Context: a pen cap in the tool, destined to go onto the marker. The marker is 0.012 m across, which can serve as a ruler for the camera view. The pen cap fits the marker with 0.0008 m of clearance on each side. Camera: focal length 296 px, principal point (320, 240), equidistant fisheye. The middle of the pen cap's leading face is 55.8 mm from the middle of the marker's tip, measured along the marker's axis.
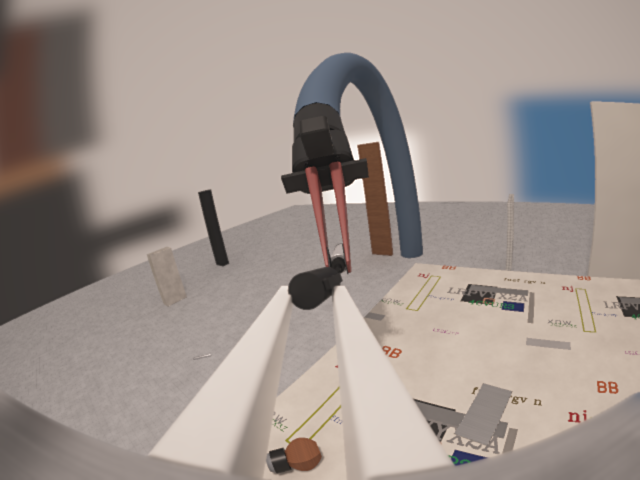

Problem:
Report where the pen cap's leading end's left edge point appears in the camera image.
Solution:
(312, 280)
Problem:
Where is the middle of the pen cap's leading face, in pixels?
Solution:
(326, 281)
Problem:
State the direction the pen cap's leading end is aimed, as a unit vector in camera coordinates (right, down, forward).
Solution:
[0.22, 0.04, 0.97]
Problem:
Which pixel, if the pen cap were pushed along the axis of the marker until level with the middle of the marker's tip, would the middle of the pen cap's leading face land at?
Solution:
(332, 264)
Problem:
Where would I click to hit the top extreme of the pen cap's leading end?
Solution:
(327, 266)
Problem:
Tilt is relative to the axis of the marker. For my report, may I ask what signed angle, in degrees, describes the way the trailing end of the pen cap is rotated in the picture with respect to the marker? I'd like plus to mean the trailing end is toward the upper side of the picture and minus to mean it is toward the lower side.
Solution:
+7°
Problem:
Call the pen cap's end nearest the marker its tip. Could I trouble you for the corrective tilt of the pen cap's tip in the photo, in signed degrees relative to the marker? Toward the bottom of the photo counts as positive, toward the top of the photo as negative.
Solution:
-7°
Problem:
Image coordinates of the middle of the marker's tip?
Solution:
(337, 269)
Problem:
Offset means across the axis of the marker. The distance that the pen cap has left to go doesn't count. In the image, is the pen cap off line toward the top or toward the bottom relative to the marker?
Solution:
Toward the top
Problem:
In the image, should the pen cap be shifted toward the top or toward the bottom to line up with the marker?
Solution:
Toward the bottom
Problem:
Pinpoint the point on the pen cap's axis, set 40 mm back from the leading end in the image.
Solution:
(308, 289)
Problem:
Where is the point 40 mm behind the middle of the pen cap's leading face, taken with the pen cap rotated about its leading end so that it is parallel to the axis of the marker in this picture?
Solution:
(320, 300)
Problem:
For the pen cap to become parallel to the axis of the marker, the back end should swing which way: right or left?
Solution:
Right
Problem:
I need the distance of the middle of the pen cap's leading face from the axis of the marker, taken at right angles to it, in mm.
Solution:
5.4 mm
